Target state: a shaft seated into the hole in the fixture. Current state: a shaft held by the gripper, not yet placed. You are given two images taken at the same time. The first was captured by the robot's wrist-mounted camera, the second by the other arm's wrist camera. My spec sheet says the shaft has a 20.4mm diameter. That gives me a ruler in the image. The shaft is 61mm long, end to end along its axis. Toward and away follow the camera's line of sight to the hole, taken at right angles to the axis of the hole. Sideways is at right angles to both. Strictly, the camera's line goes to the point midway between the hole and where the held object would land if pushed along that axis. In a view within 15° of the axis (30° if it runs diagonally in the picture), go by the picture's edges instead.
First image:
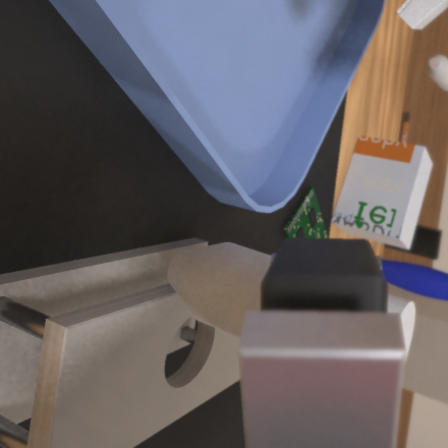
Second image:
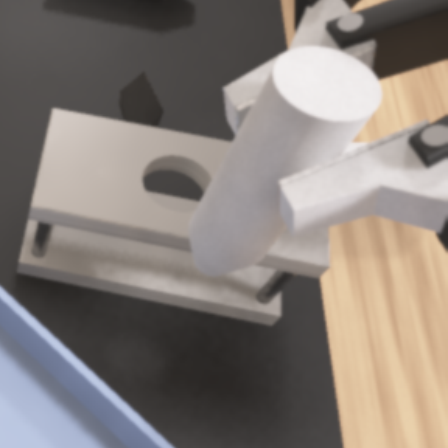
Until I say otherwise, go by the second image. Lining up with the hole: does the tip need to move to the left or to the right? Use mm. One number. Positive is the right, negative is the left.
-18.9
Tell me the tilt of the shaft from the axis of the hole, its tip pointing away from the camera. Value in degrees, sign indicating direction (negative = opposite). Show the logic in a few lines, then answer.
If it were straight, the shaft would be seen about 39° from end-on
It's seen about 40° from end-on
Its tail end leans 40 - 39 = 1° further from the camera, so its tip points nearer to the camera
=> -1
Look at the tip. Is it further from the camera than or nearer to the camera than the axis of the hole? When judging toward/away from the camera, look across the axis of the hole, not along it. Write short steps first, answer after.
The second image: tip at (210, 262), hole at (178, 183)
The first image: tip at (179, 267), hole at (191, 349)
Let g be the gap along the axis, d the offset away from the second image's camera, and s the offset to the right in the second image
s ≈ 18.9 mm
In the second image it looks -15.6 mm out along the axis: 0.68 g + 0.73 d - 0.05 s = -15.6
In the first image it looks -17.0 mm across the axis (down is positive): 0.99 d + 0.17 s = -17.0
Solving: g = 0.4 mm, d = -20.4 mm
=> Nearer
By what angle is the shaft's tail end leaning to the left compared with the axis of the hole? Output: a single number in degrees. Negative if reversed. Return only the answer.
+1
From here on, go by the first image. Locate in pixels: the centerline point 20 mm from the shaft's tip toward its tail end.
(242, 290)
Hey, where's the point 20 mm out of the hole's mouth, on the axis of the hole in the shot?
(249, 373)
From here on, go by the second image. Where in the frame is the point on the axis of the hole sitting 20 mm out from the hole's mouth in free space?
(202, 134)
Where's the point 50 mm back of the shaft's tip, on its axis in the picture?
(298, 126)
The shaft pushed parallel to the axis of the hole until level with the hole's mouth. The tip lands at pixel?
(210, 262)
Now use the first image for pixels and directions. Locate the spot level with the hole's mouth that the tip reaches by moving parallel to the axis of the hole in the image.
(178, 267)
